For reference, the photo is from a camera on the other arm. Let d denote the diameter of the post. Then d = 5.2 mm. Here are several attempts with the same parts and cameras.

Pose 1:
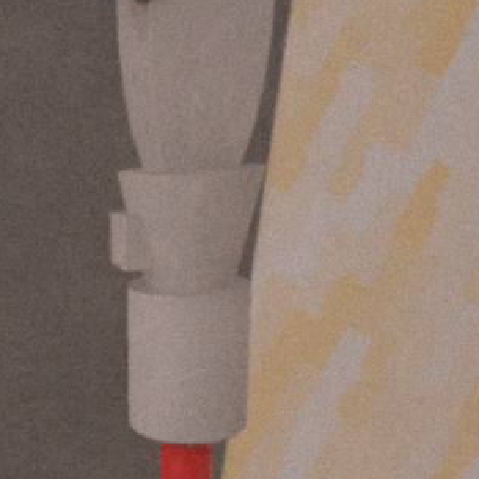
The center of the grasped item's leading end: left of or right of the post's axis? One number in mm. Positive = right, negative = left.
0.0
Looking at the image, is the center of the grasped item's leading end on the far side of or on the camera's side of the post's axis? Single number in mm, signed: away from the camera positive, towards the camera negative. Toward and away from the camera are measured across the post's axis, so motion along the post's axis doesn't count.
0.0
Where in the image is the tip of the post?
(186,440)

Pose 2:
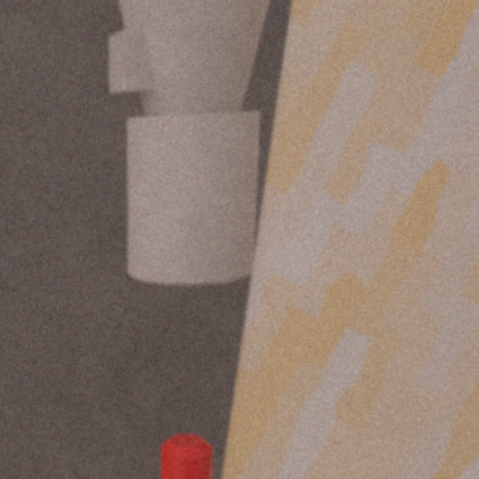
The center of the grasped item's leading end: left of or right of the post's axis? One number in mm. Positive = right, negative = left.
0.0
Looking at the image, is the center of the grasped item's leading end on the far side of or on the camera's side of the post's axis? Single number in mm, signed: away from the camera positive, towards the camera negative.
0.0
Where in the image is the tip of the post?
(186,440)

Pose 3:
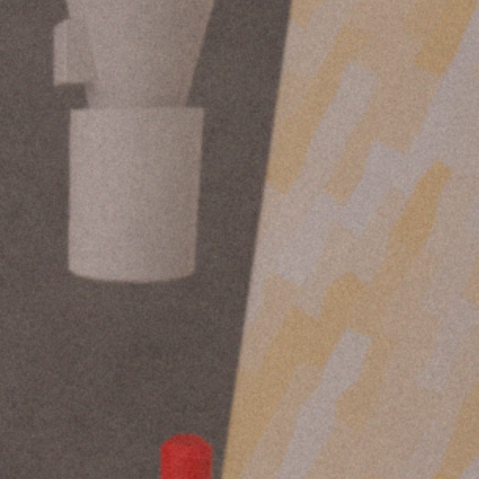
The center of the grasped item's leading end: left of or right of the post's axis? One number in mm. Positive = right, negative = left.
-5.5
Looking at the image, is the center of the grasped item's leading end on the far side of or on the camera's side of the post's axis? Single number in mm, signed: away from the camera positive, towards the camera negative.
-1.8
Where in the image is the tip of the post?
(186,440)

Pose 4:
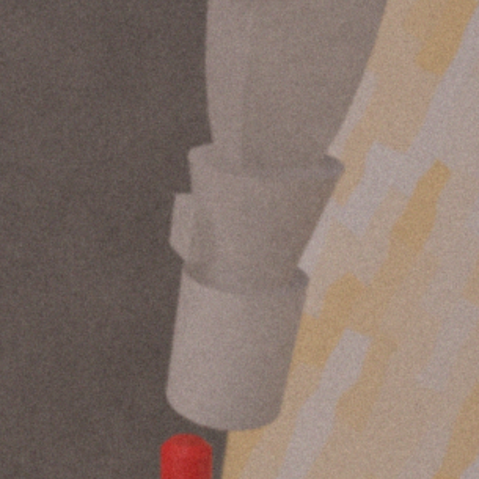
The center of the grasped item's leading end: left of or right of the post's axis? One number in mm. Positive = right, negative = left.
3.5
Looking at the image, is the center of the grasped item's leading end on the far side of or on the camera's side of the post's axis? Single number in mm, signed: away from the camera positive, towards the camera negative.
3.4
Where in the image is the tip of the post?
(186,440)

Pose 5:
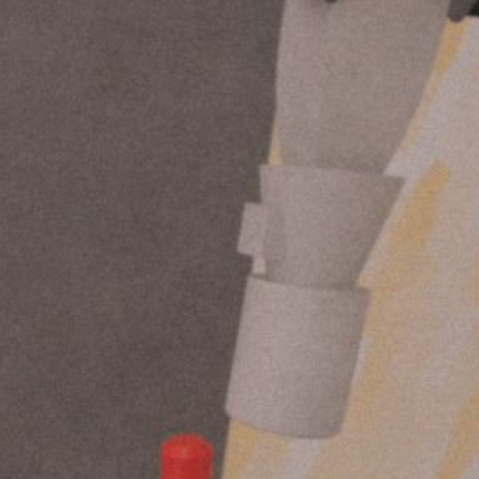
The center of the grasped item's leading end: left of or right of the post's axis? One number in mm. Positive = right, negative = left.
9.4
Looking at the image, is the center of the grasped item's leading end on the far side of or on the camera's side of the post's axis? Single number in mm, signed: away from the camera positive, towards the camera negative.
4.3
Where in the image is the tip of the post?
(186,440)

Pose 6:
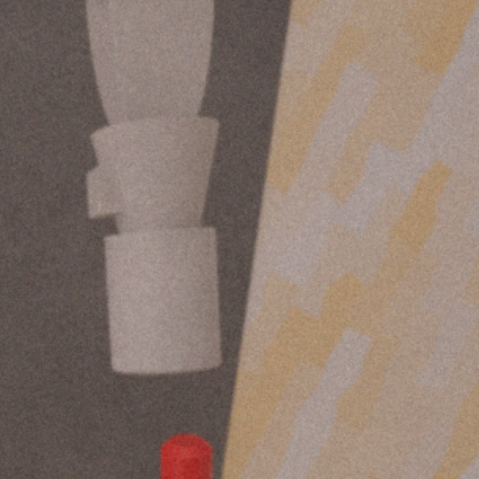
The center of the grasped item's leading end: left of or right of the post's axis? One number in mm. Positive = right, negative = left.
-2.3
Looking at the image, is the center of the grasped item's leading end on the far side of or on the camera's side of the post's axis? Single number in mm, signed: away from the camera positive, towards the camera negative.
6.5
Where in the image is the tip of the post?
(186,440)
